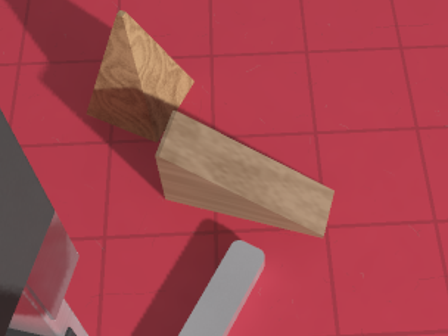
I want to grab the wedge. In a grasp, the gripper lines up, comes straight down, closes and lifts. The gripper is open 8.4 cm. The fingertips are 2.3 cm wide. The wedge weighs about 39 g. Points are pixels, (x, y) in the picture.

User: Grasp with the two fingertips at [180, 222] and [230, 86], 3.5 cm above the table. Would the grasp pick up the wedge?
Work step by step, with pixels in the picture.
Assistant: Way in: clear.
The fingers overlap it by 1.0 cm from their tips.
Width at the pads: 2.8 cm
Once gripped, the pads press on it head-on.
Weight: about 39 g
Center of mass: [226, 176], 1.3 cm horizontally from the middle of where it's gripped
The pads can hold that.
Answer: Yes
